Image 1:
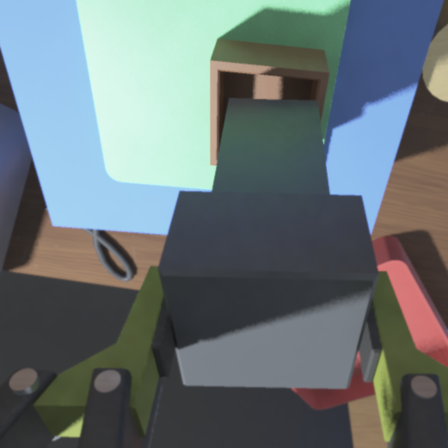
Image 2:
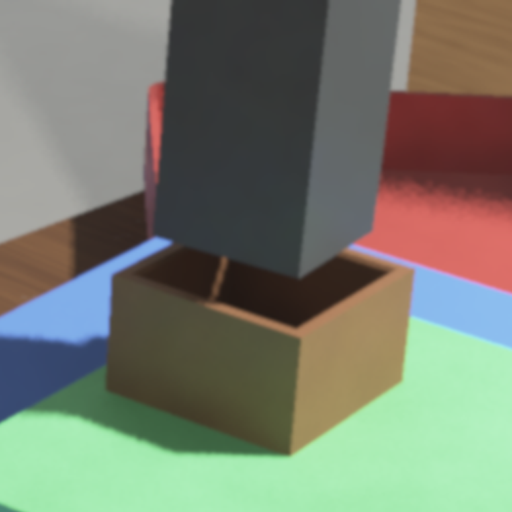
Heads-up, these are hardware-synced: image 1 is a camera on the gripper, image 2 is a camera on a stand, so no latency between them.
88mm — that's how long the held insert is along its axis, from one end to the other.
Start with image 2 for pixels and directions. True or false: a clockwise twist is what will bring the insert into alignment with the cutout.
True

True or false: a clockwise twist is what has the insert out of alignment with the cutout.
False

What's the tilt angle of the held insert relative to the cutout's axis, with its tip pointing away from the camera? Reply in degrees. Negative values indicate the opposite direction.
-1.6

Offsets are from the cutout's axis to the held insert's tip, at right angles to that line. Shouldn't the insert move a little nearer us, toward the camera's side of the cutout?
Yes

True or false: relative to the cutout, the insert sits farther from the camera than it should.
True

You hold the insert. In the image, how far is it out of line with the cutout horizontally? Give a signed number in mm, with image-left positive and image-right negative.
+0.9 mm

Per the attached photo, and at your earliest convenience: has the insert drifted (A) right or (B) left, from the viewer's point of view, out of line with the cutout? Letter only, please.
B
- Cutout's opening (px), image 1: [265, 122]
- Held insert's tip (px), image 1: [272, 138]
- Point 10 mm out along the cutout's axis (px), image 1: [264, 135]
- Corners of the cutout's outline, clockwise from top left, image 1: [219, 71], [318, 81], [304, 166], [218, 158]
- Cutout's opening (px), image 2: [265, 271]
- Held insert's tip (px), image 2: [263, 233]
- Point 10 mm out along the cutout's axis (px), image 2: [269, 220]
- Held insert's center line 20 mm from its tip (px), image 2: [274, 130]
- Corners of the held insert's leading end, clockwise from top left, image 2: [152, 236], [231, 192], [373, 231], [298, 278]
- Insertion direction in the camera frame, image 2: [-0.06, 0.88, 0.48]
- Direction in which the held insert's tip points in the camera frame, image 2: [-0.08, 0.89, 0.45]
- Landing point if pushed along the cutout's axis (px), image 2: [261, 261]
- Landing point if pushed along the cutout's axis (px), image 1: [272, 131]

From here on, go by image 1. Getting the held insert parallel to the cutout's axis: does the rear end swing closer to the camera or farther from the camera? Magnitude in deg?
1.8° closer
